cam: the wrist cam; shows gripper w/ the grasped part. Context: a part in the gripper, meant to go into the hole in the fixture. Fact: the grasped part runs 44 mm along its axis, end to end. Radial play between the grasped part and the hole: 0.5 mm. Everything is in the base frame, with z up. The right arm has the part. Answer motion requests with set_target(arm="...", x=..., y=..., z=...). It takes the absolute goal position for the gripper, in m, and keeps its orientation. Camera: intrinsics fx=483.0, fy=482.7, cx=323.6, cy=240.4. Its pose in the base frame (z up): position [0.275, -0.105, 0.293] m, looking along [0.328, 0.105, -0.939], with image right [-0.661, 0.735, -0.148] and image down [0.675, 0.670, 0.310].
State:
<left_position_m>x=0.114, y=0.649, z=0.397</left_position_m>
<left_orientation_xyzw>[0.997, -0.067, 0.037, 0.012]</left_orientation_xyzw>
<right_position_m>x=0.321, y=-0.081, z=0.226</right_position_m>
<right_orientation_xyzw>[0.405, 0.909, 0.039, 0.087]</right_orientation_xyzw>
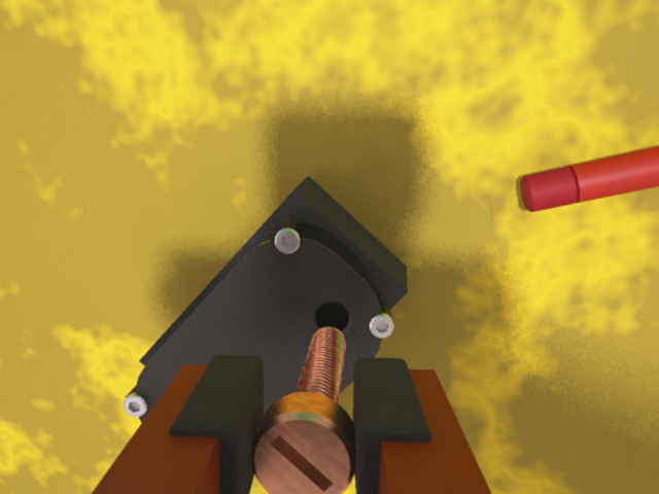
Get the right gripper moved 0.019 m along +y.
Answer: set_target(arm="right", x=0.321, y=-0.062, z=0.226)
